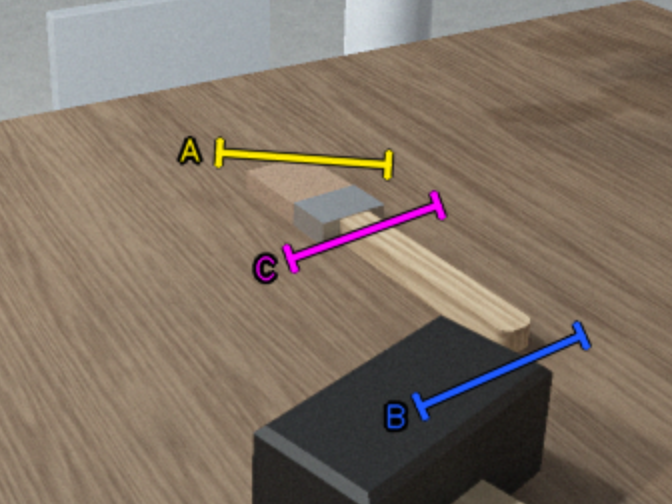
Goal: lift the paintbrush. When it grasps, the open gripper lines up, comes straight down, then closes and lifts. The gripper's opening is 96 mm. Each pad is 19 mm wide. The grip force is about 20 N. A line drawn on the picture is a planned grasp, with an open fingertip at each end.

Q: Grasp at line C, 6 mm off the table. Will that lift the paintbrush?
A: Yes
